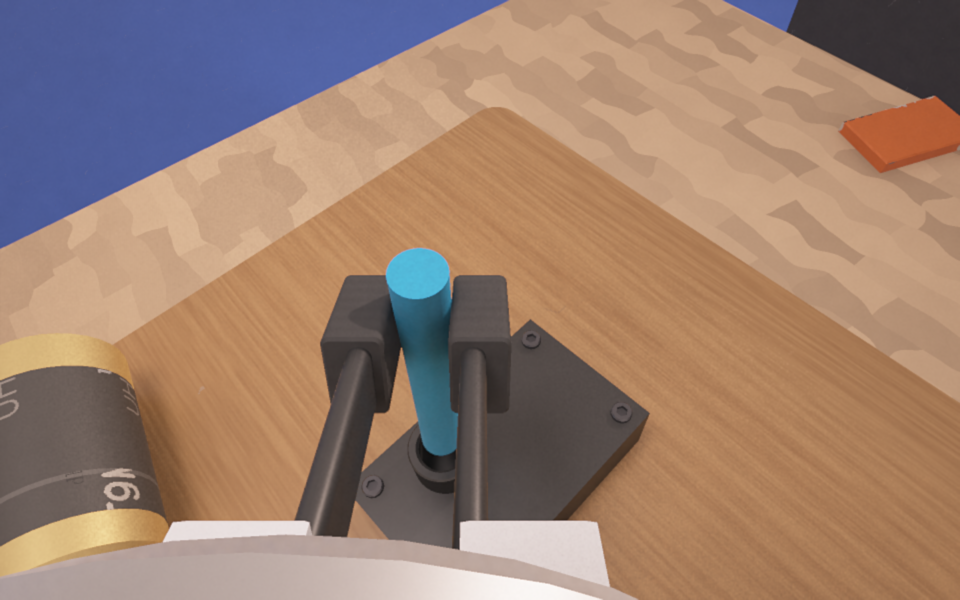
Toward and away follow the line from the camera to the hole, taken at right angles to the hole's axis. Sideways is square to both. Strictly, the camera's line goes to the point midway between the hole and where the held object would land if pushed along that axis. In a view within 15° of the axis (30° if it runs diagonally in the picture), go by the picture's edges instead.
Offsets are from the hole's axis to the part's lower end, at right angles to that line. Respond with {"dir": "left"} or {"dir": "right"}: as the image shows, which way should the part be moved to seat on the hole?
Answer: {"dir": "left"}
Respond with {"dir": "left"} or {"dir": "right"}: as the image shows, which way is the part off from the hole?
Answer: {"dir": "right"}
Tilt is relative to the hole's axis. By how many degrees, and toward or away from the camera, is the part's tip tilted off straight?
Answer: 2 degrees, away from the camera.
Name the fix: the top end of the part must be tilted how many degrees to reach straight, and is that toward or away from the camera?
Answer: 2 degrees away from the camera
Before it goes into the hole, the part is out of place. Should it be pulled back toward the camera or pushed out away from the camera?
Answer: Pulled back
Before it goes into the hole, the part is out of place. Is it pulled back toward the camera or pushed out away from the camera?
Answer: Pushed out
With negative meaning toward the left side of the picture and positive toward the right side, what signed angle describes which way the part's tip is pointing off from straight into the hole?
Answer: -4°
